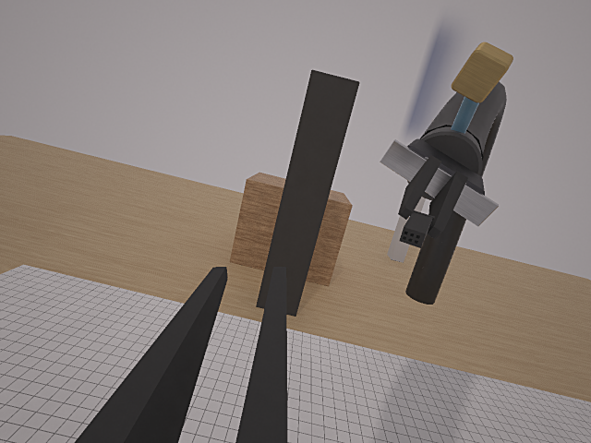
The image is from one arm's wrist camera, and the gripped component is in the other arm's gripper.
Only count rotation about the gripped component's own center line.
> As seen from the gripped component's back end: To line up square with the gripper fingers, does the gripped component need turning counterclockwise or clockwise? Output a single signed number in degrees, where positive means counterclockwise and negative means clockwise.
+20

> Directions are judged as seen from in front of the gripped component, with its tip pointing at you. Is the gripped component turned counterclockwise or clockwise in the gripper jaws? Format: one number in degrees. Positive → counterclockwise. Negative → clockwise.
+20

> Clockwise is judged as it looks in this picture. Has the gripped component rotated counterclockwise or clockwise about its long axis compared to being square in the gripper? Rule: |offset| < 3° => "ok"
Counterclockwise
